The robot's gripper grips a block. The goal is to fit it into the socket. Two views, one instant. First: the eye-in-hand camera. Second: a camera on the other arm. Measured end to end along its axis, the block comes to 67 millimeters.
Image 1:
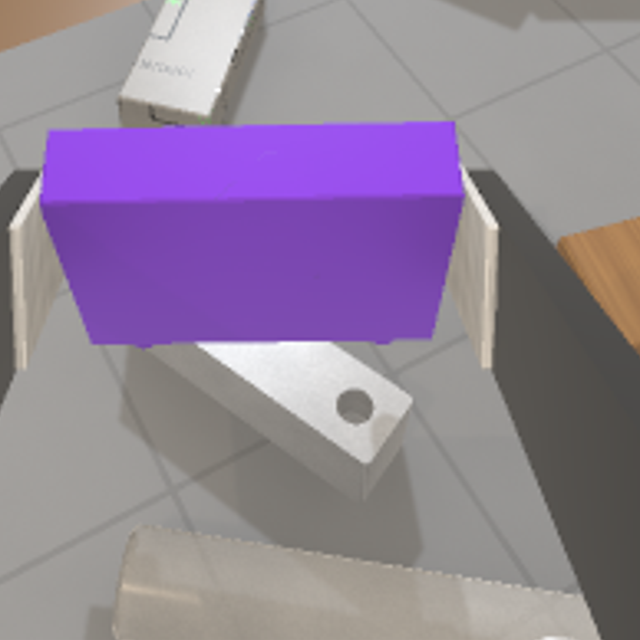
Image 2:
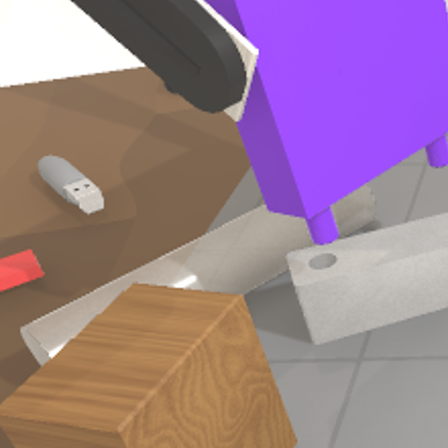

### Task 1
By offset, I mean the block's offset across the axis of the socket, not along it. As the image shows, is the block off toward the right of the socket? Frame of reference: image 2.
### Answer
No

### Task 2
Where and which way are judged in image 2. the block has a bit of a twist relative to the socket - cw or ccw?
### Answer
ccw

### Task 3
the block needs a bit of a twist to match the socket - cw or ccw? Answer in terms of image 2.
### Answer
cw

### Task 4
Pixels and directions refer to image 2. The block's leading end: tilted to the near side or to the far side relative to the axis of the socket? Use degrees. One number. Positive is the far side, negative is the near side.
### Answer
-6

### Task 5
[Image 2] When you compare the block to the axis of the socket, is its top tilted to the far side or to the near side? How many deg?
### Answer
Far side, 6°

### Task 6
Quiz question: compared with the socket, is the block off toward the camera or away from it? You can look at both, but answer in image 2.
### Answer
Away from it

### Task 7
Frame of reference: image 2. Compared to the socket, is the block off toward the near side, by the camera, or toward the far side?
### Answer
Toward the far side, 3.0 mm.

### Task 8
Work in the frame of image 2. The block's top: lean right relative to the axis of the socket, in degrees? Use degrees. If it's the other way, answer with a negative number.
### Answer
-3
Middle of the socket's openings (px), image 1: (261, 341)
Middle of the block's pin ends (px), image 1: (262, 332)
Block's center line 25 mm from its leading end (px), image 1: (258, 278)
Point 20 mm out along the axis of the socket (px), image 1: (262, 293)
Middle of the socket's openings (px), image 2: (408, 239)
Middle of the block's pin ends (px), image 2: (387, 198)
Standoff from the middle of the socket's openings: 12.2 mm
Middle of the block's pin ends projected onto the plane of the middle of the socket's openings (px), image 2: (395, 235)
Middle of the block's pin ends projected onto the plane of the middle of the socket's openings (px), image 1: (262, 360)

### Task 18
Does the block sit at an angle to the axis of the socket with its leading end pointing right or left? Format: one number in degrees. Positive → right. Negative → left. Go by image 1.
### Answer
2

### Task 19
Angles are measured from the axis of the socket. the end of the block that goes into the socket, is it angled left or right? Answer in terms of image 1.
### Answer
right
